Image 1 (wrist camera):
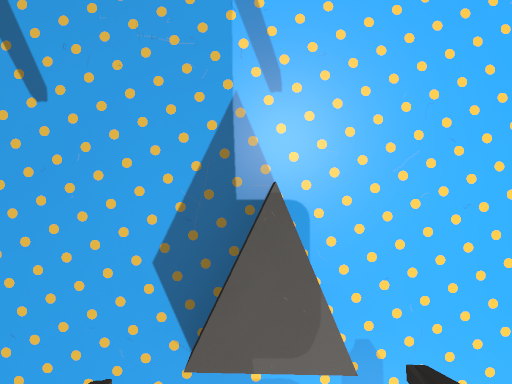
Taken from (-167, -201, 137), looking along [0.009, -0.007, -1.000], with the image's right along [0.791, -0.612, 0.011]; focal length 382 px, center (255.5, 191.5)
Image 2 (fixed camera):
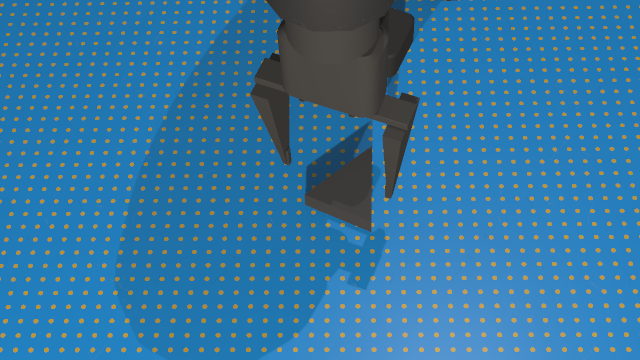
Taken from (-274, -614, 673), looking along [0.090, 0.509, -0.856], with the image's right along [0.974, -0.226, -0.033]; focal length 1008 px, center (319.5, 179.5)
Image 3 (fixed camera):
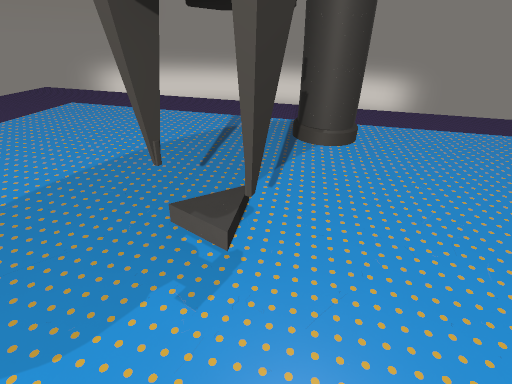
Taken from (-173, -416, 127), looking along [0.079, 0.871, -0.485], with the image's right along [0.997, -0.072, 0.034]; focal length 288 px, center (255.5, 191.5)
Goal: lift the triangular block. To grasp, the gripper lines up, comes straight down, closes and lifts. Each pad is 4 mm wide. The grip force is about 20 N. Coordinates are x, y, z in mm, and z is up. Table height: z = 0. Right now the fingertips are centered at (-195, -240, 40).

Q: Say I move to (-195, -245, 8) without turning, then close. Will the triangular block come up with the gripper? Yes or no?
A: Yes
